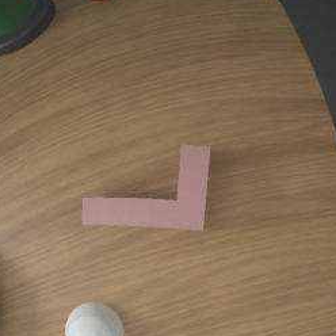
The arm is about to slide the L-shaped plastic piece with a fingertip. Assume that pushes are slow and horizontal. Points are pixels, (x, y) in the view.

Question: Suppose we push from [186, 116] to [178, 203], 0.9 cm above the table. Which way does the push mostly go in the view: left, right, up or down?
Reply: down

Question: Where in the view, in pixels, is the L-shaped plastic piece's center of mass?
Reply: [159, 200]

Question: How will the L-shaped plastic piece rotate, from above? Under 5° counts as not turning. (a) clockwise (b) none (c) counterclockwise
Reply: a
